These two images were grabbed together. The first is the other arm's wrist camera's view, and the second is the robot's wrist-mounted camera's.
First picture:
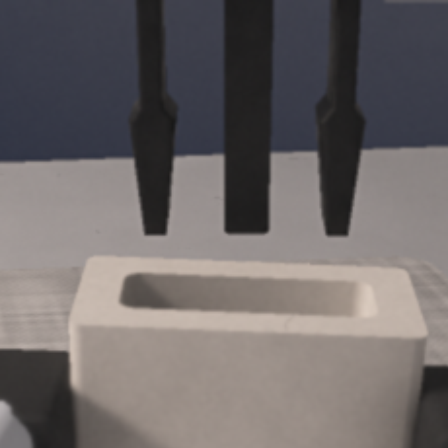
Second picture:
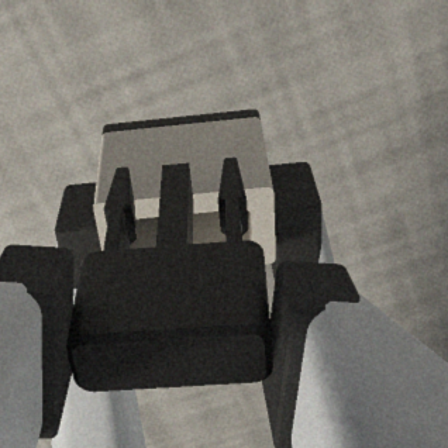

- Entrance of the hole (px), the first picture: (248, 294)
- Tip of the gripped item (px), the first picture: (245, 223)
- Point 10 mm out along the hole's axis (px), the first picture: (253, 193)
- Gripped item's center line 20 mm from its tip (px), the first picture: (247, 23)
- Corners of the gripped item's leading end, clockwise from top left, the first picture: (148, 211), (342, 212), (348, 236), (143, 236)
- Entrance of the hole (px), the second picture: (186, 234)
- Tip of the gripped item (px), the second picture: (178, 181)
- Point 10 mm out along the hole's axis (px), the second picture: (187, 266)
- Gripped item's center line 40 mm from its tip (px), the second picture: (171, 333)
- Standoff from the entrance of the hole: 2.5 mm
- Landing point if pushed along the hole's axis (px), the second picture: (178, 174)
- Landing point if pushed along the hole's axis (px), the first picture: (244, 246)
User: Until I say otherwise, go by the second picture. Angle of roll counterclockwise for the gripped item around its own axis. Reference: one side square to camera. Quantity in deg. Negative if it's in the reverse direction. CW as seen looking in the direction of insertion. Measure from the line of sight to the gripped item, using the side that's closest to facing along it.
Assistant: 9
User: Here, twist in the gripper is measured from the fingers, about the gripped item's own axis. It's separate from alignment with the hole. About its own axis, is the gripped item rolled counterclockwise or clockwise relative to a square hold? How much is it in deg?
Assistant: Counterclockwise, 10°
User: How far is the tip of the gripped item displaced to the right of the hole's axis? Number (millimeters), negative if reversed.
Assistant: -1.3
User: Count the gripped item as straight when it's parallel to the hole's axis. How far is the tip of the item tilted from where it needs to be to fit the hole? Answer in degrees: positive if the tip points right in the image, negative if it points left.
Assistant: +2°
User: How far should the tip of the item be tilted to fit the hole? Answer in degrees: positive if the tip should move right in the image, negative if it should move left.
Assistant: -2°
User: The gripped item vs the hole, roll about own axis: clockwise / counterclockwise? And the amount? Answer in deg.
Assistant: 0°
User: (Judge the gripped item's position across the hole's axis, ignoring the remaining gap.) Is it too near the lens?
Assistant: Yes
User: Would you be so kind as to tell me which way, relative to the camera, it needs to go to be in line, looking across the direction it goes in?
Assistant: Away from the camera
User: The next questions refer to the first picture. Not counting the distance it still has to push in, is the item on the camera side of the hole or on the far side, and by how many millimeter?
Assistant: On the far side, 12.9 mm.
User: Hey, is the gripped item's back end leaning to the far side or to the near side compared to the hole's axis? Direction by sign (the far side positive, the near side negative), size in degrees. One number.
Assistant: 0
